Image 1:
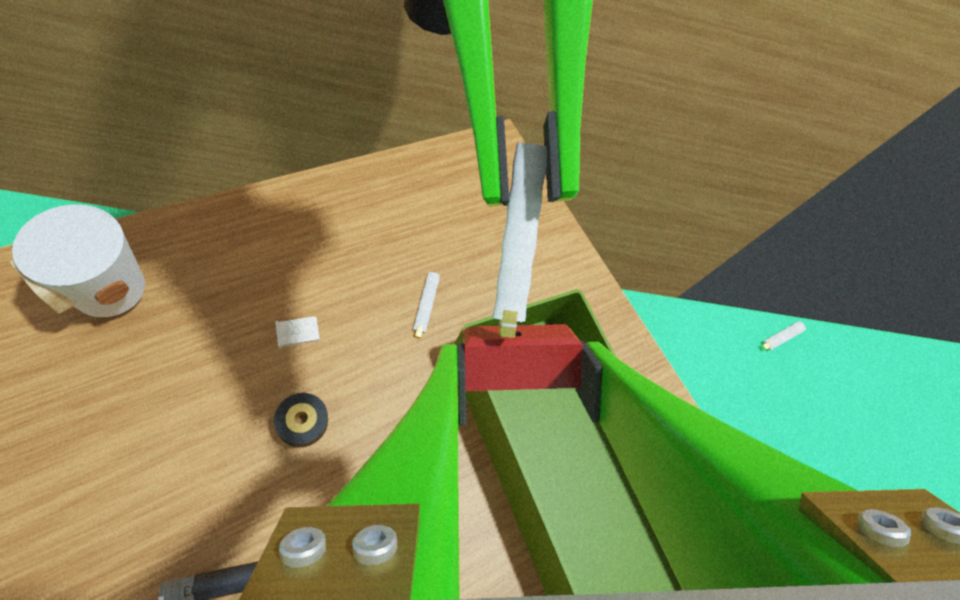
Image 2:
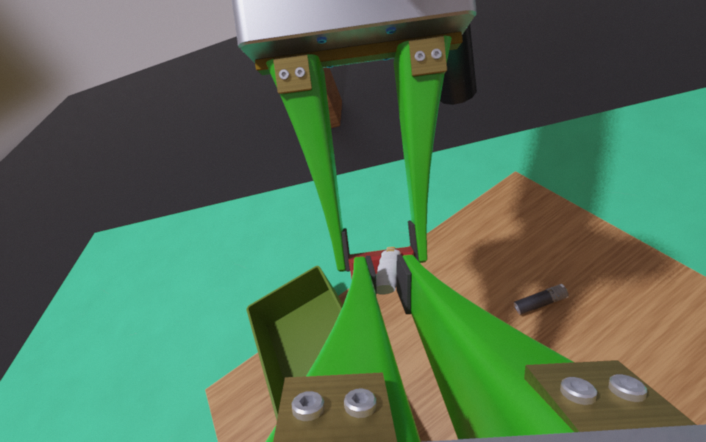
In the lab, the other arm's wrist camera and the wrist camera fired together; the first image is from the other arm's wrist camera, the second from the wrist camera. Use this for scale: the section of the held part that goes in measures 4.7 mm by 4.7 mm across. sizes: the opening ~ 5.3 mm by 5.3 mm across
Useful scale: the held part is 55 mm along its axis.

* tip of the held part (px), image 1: (506, 335)
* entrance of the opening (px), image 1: (512, 333)
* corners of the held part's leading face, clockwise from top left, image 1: (497, 332), (513, 334), (515, 338), (499, 336)
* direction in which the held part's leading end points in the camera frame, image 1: [-0.13, 0.98, 0.16]
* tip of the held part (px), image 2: (391, 251)
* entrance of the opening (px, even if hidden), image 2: (387, 267)
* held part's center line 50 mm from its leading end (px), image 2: (384, 285)
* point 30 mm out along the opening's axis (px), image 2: (391, 283)
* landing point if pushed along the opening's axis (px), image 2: (391, 250)
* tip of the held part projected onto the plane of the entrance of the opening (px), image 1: (506, 343)
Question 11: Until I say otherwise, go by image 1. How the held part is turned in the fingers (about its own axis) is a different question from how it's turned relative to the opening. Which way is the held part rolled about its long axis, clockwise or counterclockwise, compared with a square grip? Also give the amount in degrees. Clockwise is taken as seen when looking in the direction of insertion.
Hard to tell from this view: somewhere between 18.0 degrees clockwise and 10.0 degrees counterclockwise. I'd look again from closer, or from another side.
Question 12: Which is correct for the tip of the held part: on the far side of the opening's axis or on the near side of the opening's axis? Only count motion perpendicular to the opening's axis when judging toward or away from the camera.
near side
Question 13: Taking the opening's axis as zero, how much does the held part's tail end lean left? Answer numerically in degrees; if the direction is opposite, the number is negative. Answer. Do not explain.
-7.2
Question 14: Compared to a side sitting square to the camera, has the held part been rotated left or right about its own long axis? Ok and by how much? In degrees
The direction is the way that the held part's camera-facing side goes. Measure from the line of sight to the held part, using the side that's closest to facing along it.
Can't tell exactly from this view: probably between 2.0 degrees right and 32.0 degrees right. I'd look again from closer, or from another side.
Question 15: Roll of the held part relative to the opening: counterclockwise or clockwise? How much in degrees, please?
Unclear from this view: somewhere between 4.0 degrees clockwise and 24.0 degrees counterclockwise. I'd look again from closer, or from another side.
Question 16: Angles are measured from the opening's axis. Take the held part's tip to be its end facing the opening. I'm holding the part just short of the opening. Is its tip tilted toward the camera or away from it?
Toward the camera.
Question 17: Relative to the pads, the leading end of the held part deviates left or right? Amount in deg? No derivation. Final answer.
left, 11.6 degrees
